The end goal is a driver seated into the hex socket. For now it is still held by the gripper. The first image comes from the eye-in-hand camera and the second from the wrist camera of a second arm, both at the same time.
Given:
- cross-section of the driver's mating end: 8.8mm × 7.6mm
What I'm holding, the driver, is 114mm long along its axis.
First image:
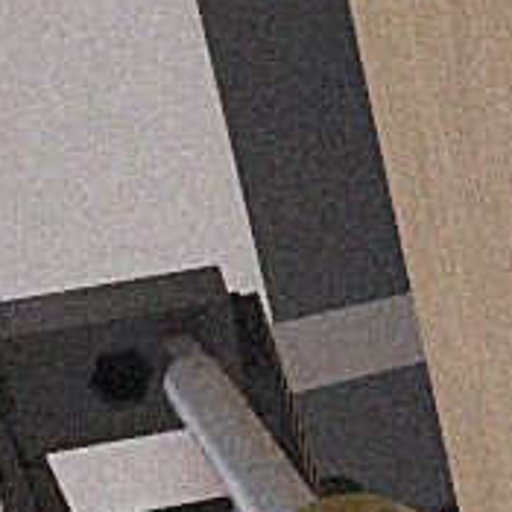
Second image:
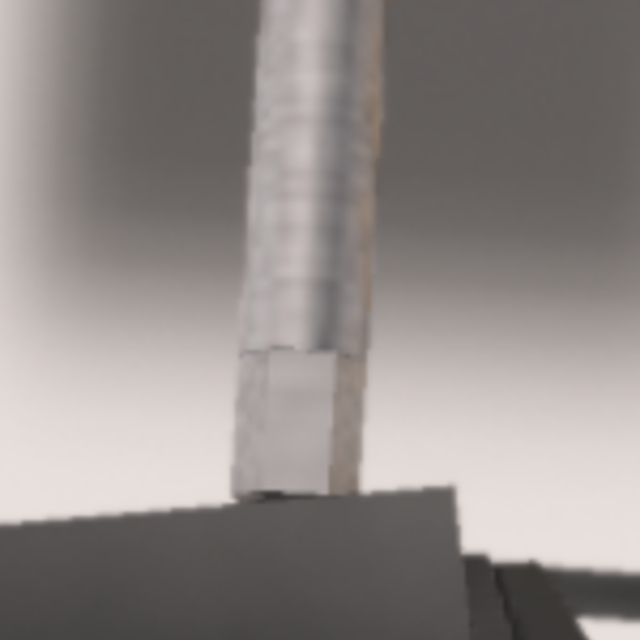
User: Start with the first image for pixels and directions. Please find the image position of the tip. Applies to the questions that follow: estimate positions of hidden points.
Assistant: (177, 358)

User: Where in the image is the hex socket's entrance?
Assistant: (124, 379)

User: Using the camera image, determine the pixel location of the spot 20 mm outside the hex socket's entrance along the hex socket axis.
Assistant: (132, 434)

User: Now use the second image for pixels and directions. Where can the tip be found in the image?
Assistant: (293, 506)

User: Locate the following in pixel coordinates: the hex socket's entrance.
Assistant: (168, 524)

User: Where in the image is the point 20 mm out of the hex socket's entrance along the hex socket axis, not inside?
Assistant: (144, 232)

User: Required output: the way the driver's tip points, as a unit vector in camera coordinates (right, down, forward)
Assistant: [-0.07, 0.99, -0.14]

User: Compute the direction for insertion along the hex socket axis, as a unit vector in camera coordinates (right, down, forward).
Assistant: [0.08, 0.99, -0.15]

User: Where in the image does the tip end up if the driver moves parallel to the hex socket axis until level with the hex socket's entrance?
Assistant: (294, 516)

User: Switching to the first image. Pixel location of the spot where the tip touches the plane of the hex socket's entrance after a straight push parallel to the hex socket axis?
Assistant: (177, 356)

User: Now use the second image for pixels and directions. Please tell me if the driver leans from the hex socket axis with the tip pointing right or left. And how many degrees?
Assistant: left, 9°

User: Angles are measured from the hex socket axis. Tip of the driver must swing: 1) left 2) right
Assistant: 2

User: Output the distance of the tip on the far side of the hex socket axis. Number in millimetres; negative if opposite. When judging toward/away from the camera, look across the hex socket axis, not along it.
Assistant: 2

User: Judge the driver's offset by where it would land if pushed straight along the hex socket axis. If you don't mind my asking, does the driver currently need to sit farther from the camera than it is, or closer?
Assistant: closer

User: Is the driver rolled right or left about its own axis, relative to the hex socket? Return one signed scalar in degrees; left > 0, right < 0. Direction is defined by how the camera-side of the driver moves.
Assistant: 2

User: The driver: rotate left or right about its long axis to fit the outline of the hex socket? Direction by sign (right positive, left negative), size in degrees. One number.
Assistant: 2

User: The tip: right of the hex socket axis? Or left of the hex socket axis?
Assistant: right

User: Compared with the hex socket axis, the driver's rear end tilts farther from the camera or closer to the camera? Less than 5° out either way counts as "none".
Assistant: none
